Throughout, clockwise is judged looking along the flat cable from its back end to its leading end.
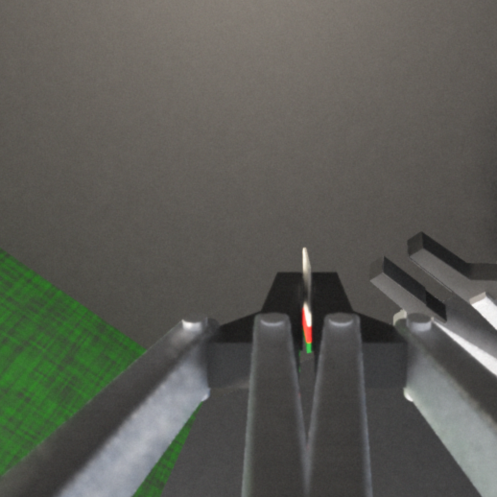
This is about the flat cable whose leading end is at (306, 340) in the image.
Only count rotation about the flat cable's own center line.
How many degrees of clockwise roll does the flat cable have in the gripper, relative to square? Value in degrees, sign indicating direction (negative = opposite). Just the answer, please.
-8
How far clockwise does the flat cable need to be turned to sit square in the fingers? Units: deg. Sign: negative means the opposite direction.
8
